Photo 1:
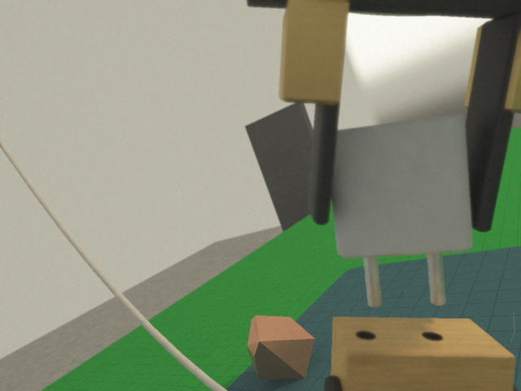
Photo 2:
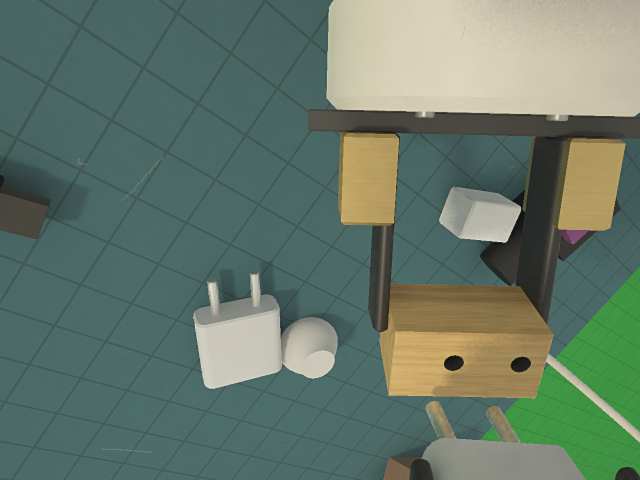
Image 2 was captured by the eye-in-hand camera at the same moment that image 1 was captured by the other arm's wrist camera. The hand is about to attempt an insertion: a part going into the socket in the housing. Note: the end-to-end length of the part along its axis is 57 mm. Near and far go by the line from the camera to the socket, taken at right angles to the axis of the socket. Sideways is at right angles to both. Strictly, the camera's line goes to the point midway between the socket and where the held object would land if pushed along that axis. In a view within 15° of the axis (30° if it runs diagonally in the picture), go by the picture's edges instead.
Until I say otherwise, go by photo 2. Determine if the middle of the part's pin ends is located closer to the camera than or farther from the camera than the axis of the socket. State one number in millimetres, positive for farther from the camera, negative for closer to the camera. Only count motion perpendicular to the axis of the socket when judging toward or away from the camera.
8.7
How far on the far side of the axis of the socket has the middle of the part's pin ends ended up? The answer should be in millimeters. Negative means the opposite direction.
8.7
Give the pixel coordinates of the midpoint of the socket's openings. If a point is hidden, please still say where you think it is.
[487, 363]
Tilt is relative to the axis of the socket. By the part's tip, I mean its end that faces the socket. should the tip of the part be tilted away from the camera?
yes
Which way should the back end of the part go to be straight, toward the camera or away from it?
Toward the camera, by 3°.
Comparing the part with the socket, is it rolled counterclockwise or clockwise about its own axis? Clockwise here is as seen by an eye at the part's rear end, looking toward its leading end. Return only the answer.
Clockwise
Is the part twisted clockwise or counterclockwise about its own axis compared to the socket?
Clockwise
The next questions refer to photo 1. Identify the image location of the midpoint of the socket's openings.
[399, 335]
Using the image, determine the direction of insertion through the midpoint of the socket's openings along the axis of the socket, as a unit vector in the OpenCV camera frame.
[-0.01, 0.99, 0.12]
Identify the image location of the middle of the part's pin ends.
[406, 304]
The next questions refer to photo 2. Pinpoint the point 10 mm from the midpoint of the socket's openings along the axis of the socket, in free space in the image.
[498, 388]
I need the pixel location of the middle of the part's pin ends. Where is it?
[462, 408]
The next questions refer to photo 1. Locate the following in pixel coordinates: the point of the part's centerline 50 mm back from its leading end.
[392, 146]
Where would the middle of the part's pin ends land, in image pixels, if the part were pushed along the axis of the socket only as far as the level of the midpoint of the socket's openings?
[405, 317]
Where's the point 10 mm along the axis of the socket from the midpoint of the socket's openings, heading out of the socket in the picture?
[400, 302]
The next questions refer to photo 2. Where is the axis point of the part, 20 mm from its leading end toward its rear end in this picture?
[494, 467]
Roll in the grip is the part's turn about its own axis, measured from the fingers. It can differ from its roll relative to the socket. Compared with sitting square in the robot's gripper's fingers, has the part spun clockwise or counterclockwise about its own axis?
Clockwise
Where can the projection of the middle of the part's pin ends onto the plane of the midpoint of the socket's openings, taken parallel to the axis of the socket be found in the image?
[458, 397]
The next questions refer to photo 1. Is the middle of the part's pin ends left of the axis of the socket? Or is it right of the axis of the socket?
Right
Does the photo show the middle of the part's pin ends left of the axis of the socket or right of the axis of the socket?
Right
